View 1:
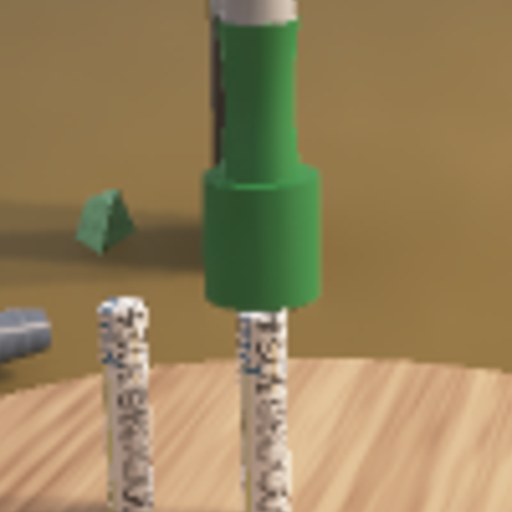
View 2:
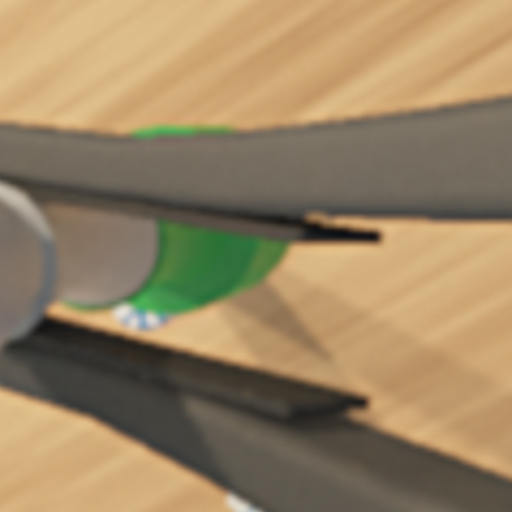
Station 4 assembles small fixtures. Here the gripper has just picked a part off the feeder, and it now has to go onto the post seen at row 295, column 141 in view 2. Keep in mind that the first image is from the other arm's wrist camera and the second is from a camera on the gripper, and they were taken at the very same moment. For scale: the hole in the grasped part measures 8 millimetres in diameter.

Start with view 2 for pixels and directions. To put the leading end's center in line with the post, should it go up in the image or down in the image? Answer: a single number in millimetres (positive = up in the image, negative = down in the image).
-9.5

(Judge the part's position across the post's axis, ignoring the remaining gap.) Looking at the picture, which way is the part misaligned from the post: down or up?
Up
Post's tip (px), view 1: [261, 311]
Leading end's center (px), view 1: [262, 295]
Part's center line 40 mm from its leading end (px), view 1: [257, 16]
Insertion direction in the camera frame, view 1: [0.05, 0.93, 0.37]
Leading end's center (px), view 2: [210, 210]
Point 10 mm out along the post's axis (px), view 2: [114, 306]
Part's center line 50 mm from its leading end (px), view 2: [47, 247]
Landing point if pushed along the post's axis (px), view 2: [224, 206]
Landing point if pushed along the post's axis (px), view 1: [263, 337]
